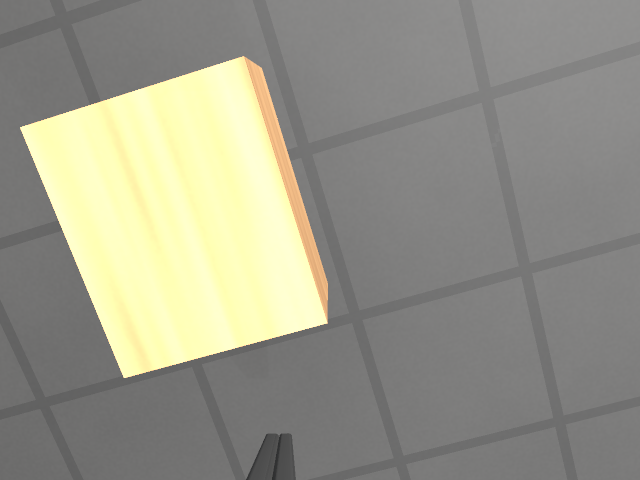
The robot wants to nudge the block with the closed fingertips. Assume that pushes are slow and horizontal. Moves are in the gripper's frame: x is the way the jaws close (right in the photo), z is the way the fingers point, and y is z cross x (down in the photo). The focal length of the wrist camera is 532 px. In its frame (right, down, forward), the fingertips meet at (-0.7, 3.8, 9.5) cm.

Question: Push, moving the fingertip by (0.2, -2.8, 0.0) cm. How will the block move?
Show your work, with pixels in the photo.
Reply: The push goes from (280, 452) to (285, 300).
In the photo, it goes mostly up.
The center of mass is at (195, 216). Projected to the push's height, it's at (190, 220).
The push's line passes right of the center of mass.
Pushing up, right of the center of mass, turns it counterclockwise.
Answer: It slides, and turns counterclockwise by about 10° (seen from above).
